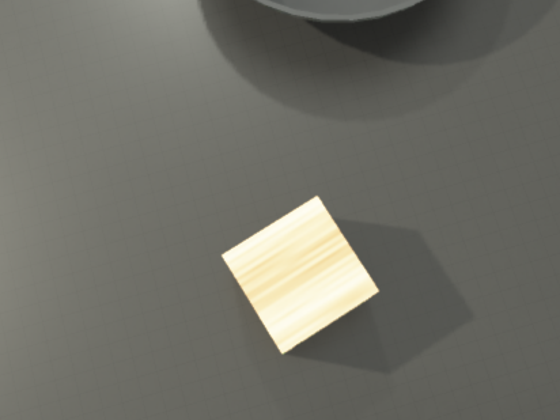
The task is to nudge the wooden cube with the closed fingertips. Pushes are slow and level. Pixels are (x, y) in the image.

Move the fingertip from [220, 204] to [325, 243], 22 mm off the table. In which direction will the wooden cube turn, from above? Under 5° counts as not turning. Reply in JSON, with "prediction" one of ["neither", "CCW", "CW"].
{"prediction": "CW"}
